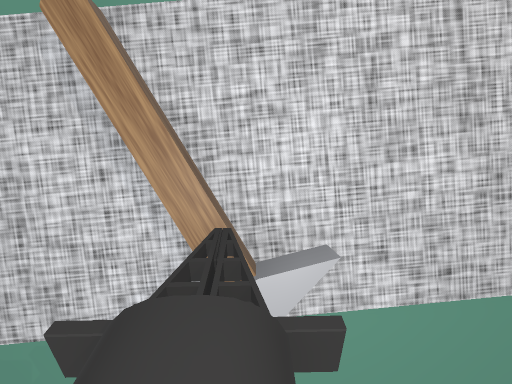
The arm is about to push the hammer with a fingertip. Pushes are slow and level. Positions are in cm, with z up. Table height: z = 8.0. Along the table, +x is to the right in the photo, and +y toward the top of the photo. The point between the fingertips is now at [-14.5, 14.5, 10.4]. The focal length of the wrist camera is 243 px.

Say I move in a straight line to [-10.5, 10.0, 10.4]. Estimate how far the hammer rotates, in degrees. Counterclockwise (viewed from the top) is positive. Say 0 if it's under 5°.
-25

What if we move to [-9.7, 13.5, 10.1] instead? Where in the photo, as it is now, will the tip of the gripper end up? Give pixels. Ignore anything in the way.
[296, 246]

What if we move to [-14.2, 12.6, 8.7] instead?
[229, 253]

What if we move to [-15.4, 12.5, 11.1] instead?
[205, 268]
